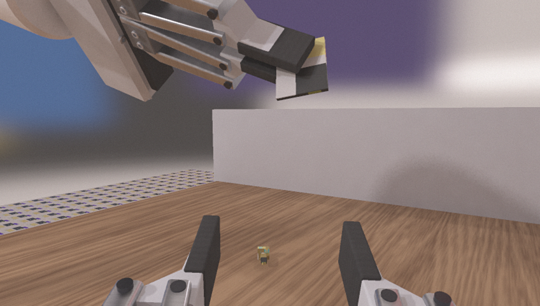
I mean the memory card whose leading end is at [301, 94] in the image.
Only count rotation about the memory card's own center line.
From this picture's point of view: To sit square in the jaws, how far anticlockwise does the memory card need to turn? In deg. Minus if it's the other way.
-17
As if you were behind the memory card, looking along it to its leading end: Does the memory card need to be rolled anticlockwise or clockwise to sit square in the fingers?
anticlockwise
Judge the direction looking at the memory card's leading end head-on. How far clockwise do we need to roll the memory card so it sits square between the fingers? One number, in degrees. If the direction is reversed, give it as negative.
17
